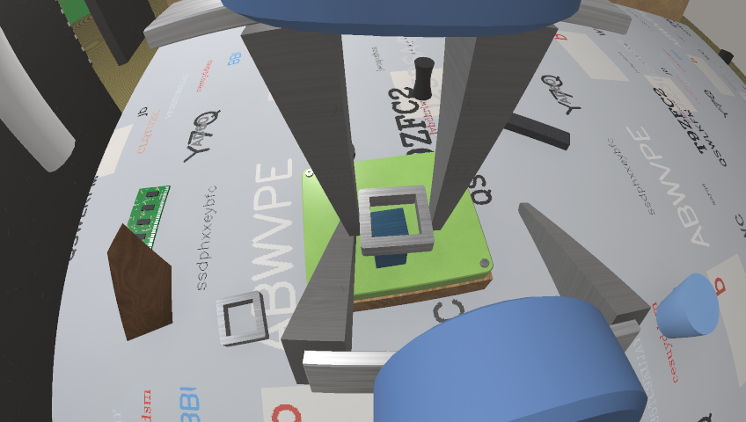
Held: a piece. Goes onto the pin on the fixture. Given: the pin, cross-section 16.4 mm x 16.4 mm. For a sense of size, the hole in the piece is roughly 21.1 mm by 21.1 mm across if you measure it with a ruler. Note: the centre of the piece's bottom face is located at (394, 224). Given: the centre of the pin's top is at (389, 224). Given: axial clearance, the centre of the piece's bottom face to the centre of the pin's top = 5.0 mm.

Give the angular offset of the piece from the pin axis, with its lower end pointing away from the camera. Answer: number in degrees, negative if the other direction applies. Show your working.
If it were straight, the piece would be seen about 29° from end-on
It's seen about 32° from end-on
Its top leans 32 - 29 = 3° away from the camera, so its lower end points towards the camera
Answer: -3
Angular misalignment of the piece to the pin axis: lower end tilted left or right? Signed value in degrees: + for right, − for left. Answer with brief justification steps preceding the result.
Lower end at (394, 224)
10 mm back along its center line: (394, 211)
If it were straight, that would be at (395, 212)
The difference has a component of 0.2 px left
At about 2.33 px/mm, that's 0.2 / 2.33 = 0.1 mm
Its top leans asin(0.1 / 10) = 1° that way, so its lower end points right
Answer: 1
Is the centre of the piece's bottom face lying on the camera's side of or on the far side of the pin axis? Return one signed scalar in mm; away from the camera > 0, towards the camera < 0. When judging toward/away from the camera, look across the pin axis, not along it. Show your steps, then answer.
Lower end at (394, 224), pin at (389, 224)
Gap along the axis ≈ 5.0 mm
Pushed straight on, it lands at (394, 229)
Its miss has a component of 4.4 px towards the camera
Scale that way ≈ 1.87 px/mm
Offset = 4.4 / 1.87 = 2.4 mm
Answer: -2.4
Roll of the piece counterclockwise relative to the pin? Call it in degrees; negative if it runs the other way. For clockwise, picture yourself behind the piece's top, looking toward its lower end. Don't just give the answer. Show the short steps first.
Across its lower end, its midline runs from (360, 226) to (428, 221)
Matched to the pin, that would run from (360, 228) to (427, 219)
So it's rolled about 5° clockwise
Answer: -5
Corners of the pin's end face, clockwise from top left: (369, 212), (402, 207), (409, 237), (374, 242)
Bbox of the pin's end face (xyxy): [369, 207, 409, 242]
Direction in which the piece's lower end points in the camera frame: [0.04, 0.56, 0.82]
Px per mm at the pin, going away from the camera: 1.9
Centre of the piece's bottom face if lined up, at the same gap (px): (389, 219)
